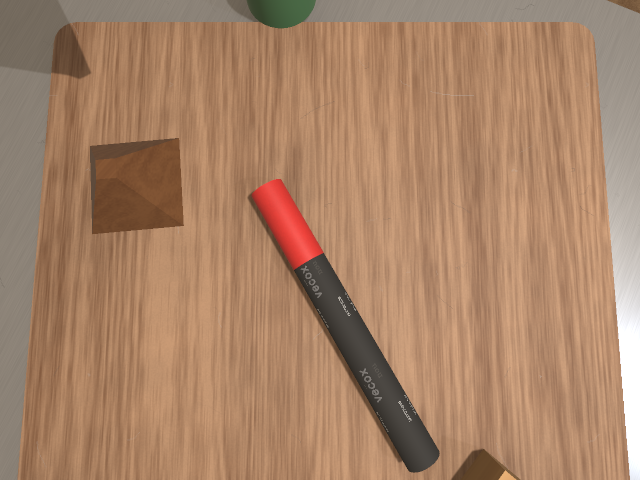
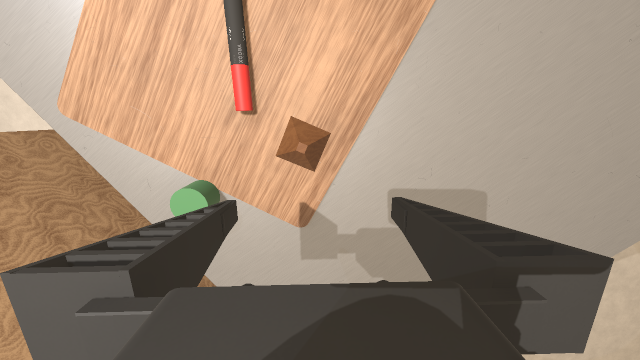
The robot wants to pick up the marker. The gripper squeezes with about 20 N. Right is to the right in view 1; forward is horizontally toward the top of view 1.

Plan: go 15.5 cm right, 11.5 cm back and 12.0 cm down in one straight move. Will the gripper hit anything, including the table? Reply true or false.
true
